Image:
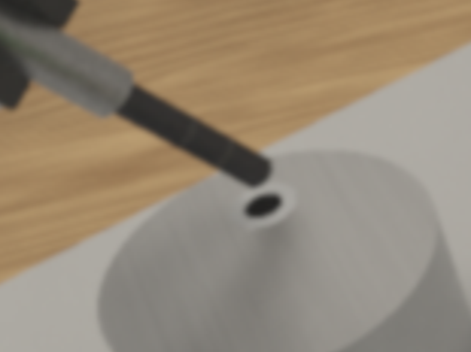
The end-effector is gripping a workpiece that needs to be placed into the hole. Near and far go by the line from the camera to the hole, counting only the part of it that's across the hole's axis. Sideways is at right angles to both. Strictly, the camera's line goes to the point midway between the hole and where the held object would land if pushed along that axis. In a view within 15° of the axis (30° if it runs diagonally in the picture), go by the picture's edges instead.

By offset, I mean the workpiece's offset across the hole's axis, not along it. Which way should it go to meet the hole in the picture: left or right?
Left

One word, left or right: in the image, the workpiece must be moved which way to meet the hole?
left

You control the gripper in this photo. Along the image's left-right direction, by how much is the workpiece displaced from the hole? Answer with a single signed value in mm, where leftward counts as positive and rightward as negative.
-2.2 mm

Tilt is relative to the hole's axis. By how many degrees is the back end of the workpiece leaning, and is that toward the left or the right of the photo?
33.0°, toward the left.

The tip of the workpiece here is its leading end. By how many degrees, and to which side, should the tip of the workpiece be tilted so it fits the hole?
33.0° to the left
